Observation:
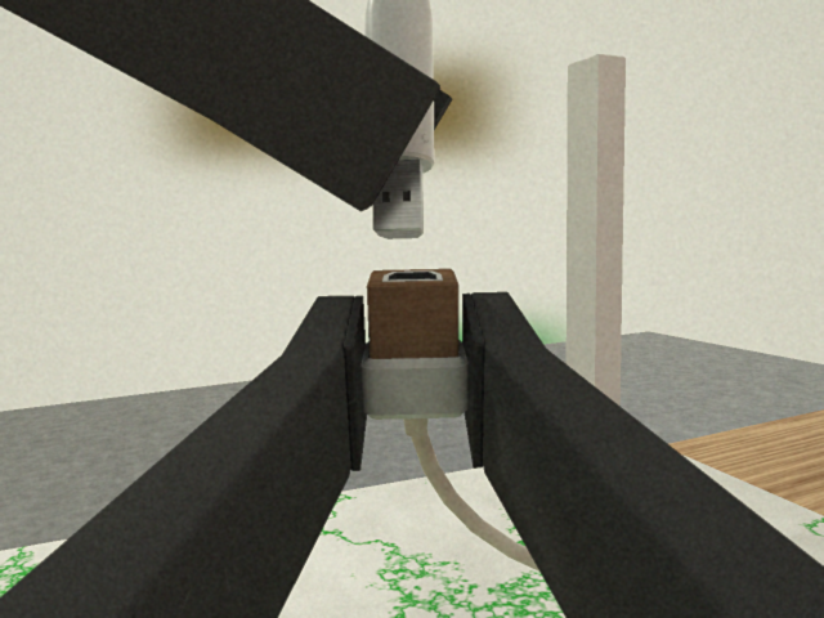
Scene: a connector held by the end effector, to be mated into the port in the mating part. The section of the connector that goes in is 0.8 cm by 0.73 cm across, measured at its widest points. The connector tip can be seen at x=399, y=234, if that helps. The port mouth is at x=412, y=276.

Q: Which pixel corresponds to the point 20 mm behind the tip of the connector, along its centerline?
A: x=399, y=121
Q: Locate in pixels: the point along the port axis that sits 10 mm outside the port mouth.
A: x=411, y=219
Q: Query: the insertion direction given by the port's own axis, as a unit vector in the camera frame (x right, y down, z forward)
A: [0.02, 0.97, 0.23]
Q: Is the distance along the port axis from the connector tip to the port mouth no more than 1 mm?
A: no
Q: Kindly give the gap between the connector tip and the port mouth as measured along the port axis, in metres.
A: 0.008
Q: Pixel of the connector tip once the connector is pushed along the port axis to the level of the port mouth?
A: x=401, y=279
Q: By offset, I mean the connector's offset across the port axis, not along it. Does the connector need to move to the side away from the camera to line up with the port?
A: Yes
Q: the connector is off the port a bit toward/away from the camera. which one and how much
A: toward, 3 mm
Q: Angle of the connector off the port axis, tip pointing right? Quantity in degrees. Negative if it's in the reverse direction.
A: -1
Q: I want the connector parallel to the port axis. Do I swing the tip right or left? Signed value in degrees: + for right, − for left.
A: +1
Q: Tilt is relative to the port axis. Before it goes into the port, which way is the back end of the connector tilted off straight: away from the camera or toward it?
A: The back end is tilted 19° away from the camera.
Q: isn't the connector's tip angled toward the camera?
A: yes
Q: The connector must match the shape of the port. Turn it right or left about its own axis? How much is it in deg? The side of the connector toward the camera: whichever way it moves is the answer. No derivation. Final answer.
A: 8 degrees right
